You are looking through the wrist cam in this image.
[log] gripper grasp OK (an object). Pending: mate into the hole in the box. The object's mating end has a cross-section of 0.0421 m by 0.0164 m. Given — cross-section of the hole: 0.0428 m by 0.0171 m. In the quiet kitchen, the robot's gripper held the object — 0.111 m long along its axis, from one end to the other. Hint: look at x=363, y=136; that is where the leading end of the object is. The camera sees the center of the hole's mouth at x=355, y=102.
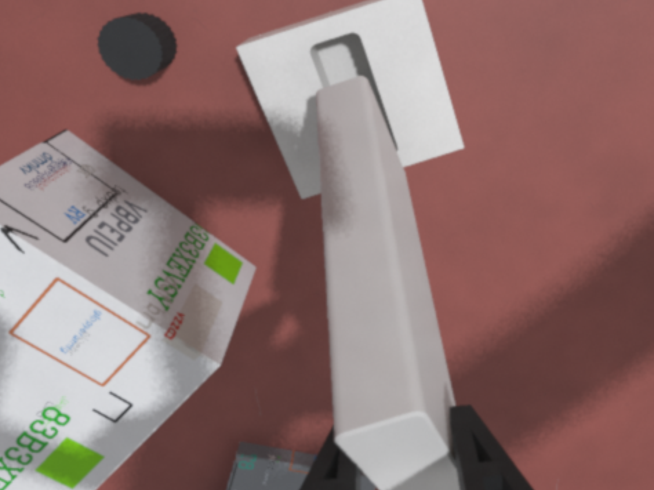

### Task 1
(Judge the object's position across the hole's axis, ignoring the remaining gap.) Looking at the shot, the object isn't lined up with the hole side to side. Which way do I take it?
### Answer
Left
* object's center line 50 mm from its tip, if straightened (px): x=361, y=191
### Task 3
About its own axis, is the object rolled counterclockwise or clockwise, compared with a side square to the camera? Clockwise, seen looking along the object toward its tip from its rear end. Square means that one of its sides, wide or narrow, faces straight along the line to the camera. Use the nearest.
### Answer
counterclockwise
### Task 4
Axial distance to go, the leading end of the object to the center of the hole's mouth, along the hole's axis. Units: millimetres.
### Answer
Can't tell exactly from nearly end-on: probably 0 to 21 mm. A look from the side would help.
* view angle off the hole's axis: 12 degrees
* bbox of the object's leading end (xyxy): [315, 75, 404, 189]
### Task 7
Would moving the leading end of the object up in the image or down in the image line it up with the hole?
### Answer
up
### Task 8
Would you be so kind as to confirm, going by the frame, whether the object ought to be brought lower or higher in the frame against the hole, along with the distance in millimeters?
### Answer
Higher, 8.3 mm
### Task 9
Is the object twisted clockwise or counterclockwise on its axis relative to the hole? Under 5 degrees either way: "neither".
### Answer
neither
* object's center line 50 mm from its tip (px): x=379, y=246
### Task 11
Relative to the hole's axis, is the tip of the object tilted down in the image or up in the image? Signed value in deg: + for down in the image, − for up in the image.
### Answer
-19
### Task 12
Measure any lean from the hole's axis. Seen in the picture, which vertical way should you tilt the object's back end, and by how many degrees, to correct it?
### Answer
Up, 19°
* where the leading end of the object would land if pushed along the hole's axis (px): x=363, y=126
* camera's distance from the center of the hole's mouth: 20.7 cm
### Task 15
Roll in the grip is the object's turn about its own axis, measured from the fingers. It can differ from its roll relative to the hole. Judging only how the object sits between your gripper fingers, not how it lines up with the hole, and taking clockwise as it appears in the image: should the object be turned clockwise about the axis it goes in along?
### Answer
Yes
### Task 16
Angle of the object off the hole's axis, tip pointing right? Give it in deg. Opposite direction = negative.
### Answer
-4
